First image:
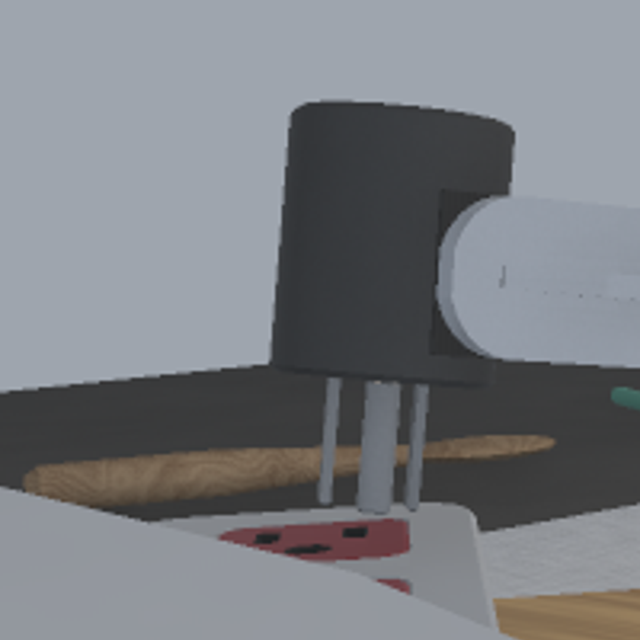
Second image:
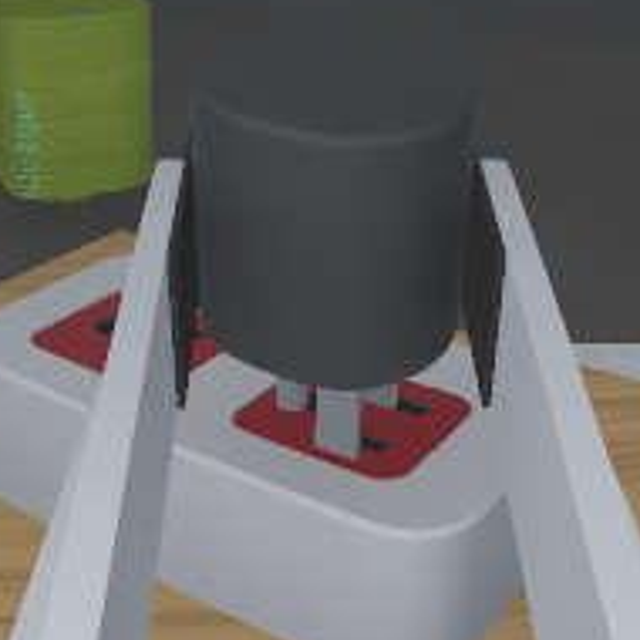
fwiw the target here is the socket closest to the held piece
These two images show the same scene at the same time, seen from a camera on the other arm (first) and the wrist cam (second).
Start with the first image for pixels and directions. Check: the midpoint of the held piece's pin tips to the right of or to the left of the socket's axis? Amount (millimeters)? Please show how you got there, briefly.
Leading end at (370, 509), socket at (309, 541)
Gap along the axis ≈ 4.0 mm
Pushed straight in, it lands at (371, 537)
Its miss has a component of 62.5 px to the right
Scale that way ≈ 7.01 px/mm
Offset = 62.5 / 7.01 = 8.9 mm
Answer: Right, 8.9 mm
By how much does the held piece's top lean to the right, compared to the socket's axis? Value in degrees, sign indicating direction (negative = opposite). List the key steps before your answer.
Leading end at (370, 509)
50 mm back along its center line: (399, 160)
If it were straight, that would be at (346, 158)
The difference has a component of 53.9 px to the right
At about 7.09 px/mm, that's 53.9 / 7.09 = 7.6 mm
Its top leans asin(7.6 / 50) = 9° that way, so its leading end points to the left
Answer: 9
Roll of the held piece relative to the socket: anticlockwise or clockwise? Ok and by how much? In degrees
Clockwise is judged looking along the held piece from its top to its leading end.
Anticlockwise, 5 degrees
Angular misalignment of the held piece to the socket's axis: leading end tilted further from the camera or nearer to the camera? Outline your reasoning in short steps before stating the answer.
If it were straight, the held piece would be seen about 80° from end-on
It's seen about 85° from end-on
Its top leans 85 - 80 = 5° further from the camera, so its leading end points nearer to the camera
Answer: Nearer
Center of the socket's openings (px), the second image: (354, 412)
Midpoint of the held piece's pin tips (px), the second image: (326, 415)
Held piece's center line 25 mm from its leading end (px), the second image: (329, 279)
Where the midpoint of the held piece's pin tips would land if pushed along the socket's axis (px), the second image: (325, 438)
